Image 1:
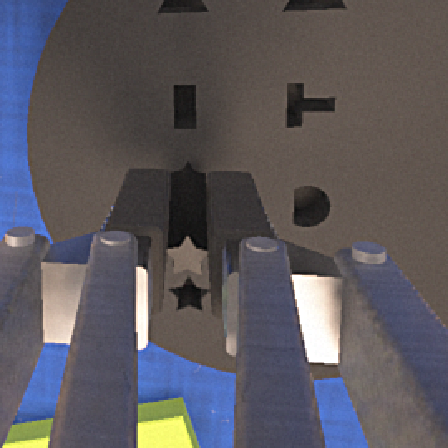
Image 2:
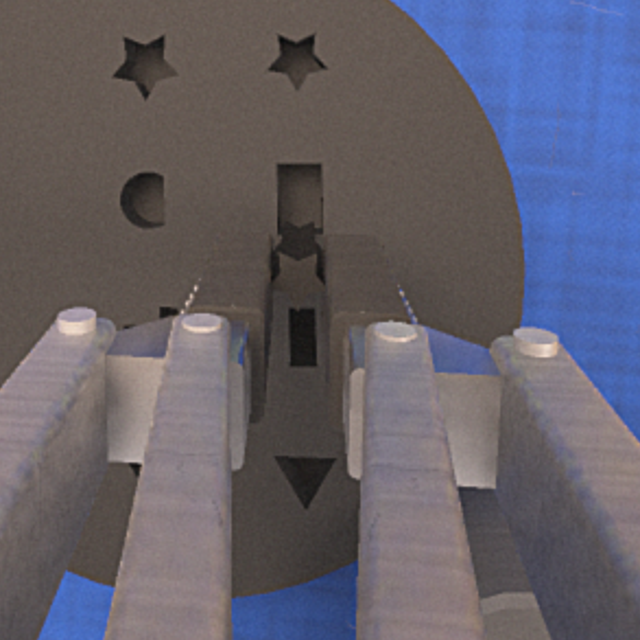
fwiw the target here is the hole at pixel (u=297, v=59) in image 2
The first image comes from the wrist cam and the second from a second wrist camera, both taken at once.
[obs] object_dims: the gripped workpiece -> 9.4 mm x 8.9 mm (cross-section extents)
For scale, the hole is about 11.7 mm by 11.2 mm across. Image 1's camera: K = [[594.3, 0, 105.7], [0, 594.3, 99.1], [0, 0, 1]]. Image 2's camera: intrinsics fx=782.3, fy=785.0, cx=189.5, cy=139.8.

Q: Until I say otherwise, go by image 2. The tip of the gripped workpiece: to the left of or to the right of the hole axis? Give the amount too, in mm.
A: 0 mm
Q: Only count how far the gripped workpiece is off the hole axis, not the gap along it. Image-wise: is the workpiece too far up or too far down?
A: Too far down
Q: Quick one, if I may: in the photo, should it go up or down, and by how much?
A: Up, 36 mm
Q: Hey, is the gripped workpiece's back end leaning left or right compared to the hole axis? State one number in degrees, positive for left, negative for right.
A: 0
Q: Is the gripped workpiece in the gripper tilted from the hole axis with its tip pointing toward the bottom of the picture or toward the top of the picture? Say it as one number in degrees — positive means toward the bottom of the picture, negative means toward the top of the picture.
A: 0
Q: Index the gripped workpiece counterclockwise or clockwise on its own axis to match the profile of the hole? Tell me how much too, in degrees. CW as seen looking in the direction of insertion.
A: 2° counterclockwise
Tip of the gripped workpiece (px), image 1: (187, 177)
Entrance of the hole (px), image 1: (189, 295)
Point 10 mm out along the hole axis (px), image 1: (189, 318)
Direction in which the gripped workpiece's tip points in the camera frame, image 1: [0.13, -0.29, 0.95]
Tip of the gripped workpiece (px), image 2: (298, 240)
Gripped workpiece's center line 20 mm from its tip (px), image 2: (298, 257)
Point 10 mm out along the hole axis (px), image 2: (296, 55)
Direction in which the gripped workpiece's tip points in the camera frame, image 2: [0.14, -0.02, 0.99]
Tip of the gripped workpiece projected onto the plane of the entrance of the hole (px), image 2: (298, 240)
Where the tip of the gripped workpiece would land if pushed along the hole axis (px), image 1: (187, 177)
